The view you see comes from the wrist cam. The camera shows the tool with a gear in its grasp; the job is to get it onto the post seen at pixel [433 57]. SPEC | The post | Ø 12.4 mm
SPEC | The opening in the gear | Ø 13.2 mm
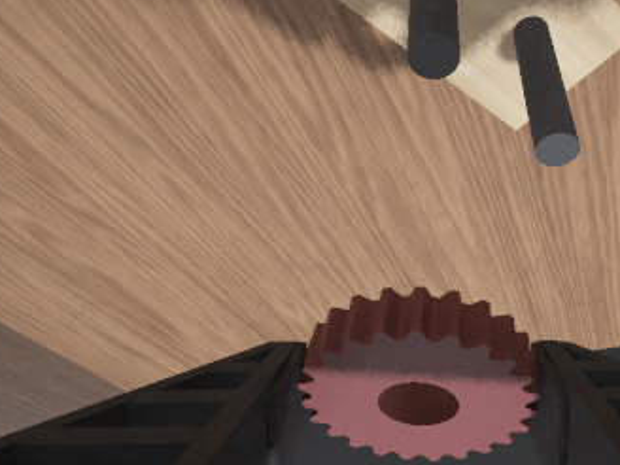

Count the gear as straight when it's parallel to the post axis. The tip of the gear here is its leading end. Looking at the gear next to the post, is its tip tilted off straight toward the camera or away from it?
Its tip is tilted off away from the camera.
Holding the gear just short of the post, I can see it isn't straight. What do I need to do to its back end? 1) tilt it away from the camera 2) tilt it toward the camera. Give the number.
1
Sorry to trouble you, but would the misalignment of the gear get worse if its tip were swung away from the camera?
Yes
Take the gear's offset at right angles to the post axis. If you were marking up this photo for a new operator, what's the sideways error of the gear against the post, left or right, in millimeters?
Left, 2.2 mm
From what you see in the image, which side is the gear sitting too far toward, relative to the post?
The left
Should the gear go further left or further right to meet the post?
right
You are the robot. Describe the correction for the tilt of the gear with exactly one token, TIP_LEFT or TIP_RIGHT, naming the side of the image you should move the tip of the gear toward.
TIP_LEFT
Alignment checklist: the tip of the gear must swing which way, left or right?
left
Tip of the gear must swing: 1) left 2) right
1
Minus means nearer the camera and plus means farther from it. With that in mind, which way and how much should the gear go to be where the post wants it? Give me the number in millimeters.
-16.4 mm
